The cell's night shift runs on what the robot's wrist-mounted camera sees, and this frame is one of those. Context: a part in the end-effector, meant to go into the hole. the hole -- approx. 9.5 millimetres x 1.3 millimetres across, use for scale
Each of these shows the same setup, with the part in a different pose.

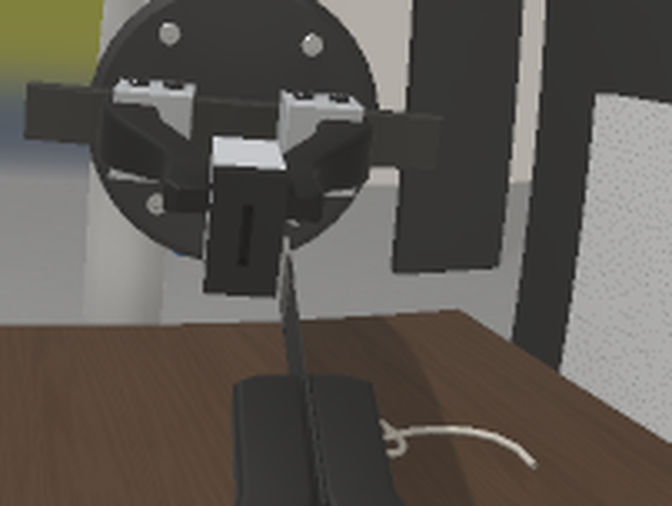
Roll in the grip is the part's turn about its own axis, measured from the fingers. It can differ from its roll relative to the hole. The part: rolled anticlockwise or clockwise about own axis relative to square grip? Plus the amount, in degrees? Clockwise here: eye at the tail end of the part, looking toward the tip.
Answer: clockwise, 1 deg
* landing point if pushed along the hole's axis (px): (276, 236)

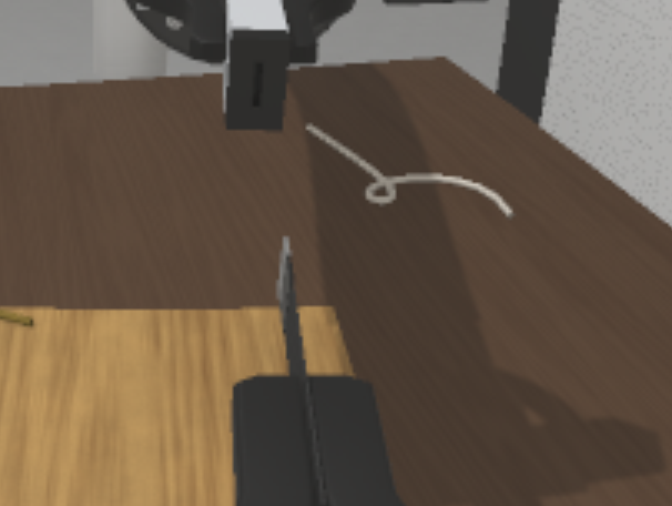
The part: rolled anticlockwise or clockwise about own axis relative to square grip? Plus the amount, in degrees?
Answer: 0 deg
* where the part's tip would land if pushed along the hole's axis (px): (257, 85)

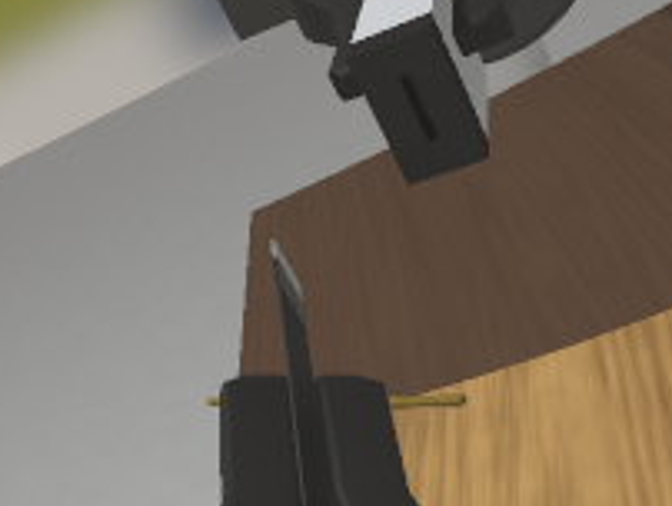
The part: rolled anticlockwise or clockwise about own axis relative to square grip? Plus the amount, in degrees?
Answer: anticlockwise, 30 deg
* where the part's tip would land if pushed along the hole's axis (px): (288, 252)

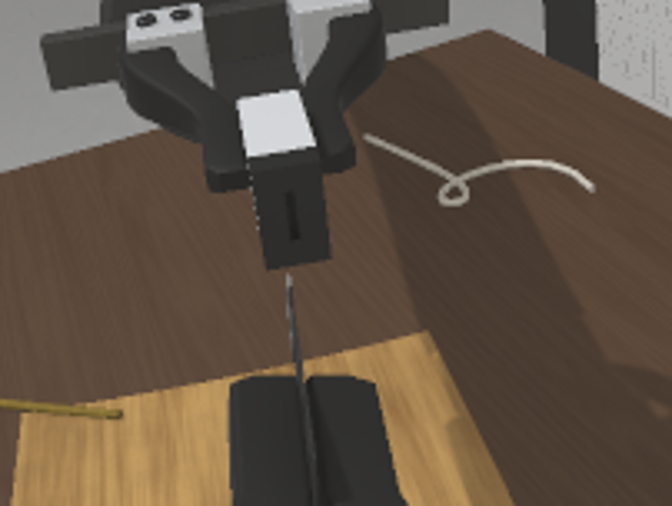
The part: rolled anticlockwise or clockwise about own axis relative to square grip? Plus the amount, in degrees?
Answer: anticlockwise, 8 deg
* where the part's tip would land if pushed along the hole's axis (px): (272, 216)
